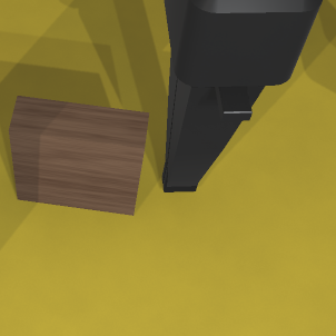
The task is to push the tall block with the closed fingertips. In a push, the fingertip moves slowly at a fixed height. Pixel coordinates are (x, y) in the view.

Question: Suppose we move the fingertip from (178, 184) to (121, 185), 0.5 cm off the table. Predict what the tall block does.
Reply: It slides along with almost no turn.

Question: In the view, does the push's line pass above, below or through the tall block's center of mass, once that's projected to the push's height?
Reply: Through it

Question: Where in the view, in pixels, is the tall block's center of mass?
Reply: (78, 159)

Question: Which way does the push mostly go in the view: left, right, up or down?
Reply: left
